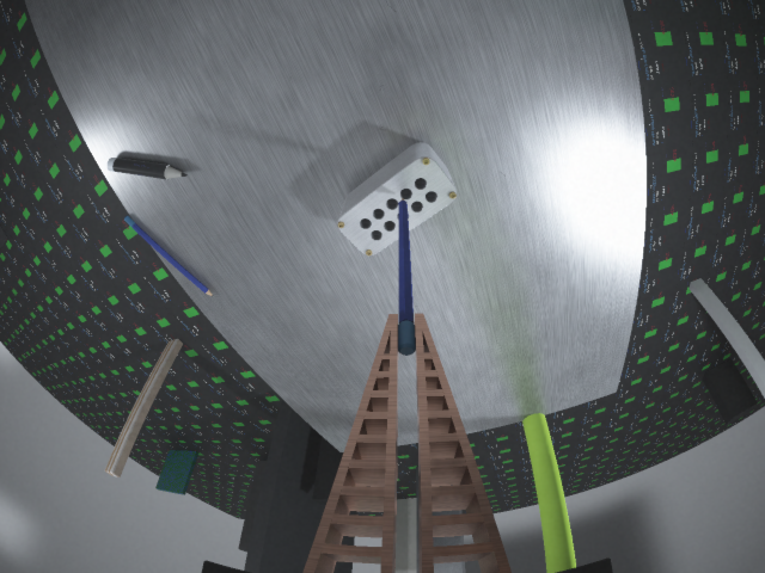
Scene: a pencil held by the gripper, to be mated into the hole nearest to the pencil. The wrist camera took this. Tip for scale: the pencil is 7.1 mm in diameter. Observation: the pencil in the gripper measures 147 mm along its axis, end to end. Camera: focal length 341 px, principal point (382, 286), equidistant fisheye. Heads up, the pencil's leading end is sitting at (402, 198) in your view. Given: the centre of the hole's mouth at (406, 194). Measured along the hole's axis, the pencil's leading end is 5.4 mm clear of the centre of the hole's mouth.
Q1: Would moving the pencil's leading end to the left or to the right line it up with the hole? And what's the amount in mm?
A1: 3 mm right

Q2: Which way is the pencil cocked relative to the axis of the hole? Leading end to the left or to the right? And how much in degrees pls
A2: 0°

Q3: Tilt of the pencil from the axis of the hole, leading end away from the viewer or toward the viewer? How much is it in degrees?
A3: 0°
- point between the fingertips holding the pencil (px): (406, 320)
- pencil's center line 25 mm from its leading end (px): (403, 213)
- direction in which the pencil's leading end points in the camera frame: [0.04, -0.62, 0.79]
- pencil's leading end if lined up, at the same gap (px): (406, 196)
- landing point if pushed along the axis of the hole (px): (402, 195)
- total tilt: 0°
